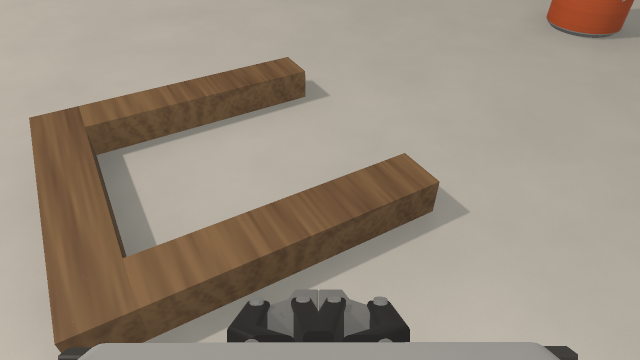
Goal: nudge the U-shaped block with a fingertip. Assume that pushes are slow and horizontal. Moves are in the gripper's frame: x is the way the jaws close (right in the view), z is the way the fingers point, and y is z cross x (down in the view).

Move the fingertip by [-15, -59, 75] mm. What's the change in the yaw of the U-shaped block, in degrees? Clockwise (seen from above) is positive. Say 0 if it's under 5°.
-23

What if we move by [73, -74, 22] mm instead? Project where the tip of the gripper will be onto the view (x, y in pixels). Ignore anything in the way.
[490, 121]

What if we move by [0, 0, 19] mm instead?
[318, 296]

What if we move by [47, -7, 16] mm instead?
[432, 283]
